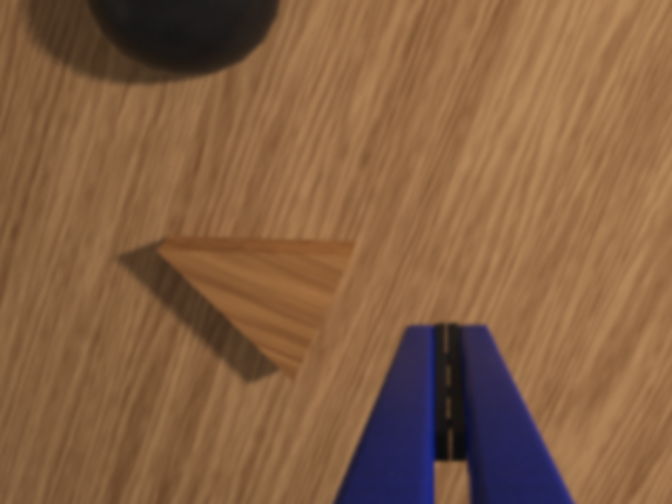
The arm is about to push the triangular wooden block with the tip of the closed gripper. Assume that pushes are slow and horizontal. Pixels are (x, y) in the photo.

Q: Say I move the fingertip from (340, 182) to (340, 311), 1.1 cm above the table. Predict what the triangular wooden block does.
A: It slides, and turns clockwise by about 40° (seen from above).
